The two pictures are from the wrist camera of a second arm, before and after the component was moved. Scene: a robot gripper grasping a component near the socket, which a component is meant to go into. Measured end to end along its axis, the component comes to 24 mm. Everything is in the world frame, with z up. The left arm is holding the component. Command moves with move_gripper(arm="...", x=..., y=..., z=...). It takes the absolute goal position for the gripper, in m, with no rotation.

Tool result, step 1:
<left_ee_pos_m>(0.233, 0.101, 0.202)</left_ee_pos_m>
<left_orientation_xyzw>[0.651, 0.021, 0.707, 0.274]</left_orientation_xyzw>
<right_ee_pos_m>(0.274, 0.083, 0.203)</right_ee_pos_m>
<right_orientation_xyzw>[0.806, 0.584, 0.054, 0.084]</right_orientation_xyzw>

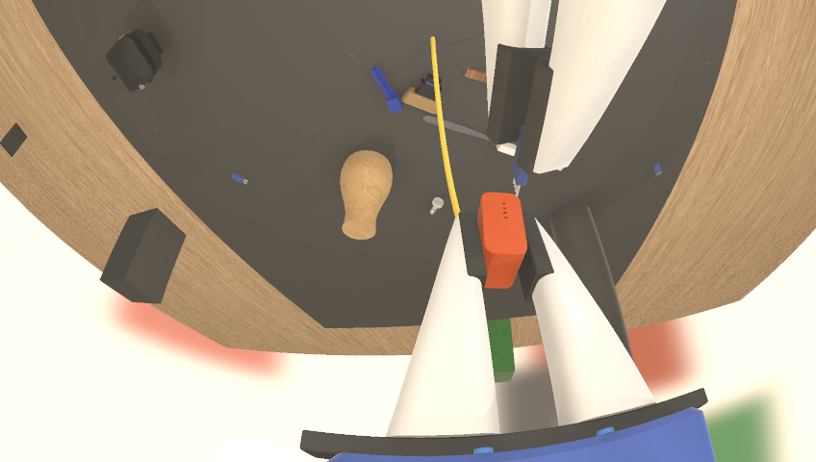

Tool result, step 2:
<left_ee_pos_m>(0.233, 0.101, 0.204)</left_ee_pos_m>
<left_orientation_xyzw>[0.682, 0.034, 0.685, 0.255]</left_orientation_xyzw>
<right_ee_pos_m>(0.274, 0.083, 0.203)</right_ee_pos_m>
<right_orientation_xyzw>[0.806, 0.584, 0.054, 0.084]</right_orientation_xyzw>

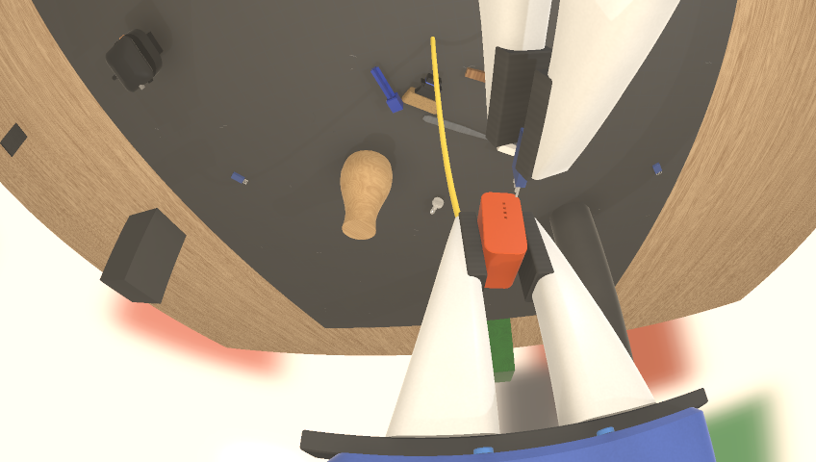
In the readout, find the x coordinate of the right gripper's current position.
0.274 m

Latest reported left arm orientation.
[0.682, 0.034, 0.685, 0.255]
